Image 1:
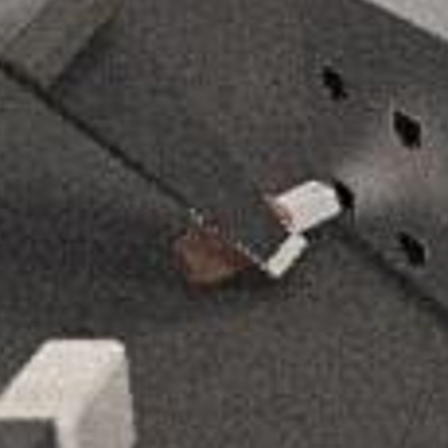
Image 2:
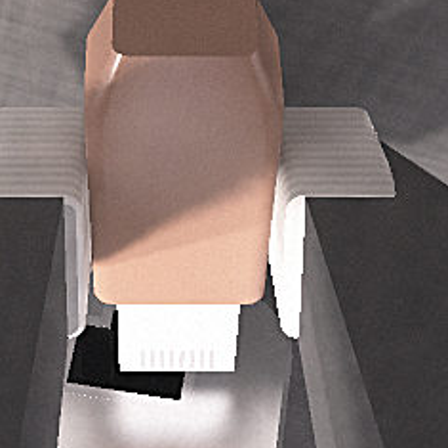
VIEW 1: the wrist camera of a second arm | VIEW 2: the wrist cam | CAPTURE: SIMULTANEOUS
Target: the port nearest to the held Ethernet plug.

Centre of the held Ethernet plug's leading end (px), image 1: (327, 195)
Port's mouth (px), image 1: (343, 194)
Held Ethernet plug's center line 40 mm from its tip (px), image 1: (202, 256)
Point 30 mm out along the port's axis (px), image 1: (246, 229)
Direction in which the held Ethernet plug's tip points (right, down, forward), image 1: [0.80, -0.47, 0.37]
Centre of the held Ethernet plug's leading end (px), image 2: (176, 344)
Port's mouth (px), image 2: (129, 361)
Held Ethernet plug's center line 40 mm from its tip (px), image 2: (183, 71)
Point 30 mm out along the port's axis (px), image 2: (130, 206)
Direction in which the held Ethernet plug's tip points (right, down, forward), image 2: [0.00, 0.65, 0.76]
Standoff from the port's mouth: 2.7 mm
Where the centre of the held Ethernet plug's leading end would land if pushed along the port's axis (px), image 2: (175, 355)
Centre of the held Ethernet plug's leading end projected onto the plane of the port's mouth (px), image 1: (335, 192)
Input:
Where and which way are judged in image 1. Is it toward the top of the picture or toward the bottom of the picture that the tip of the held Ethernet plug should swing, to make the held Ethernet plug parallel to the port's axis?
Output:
Down
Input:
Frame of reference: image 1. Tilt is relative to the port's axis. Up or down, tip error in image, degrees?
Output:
Up 6°
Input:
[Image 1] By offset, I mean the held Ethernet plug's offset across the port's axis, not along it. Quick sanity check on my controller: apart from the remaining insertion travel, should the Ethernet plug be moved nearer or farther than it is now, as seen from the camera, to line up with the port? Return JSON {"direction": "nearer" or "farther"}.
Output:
{"direction": "nearer"}
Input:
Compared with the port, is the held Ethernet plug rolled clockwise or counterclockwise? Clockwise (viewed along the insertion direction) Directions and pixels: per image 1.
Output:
Counterclockwise
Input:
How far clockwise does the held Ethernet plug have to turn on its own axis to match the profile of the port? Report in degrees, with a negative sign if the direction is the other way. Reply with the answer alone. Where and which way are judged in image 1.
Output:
9
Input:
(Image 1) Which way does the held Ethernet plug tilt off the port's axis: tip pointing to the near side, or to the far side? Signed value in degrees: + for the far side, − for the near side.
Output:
-1
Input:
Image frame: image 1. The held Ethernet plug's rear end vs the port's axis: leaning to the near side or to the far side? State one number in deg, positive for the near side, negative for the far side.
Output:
-1
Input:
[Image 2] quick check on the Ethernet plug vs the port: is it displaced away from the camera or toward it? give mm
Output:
away from the camera, 0.9 mm
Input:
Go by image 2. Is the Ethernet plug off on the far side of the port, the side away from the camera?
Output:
Yes
